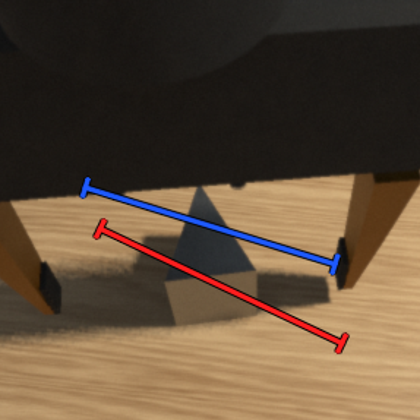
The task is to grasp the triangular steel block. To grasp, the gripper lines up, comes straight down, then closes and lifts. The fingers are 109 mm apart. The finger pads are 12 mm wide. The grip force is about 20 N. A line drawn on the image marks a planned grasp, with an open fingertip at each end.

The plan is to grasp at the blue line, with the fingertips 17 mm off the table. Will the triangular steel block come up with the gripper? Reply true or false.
true
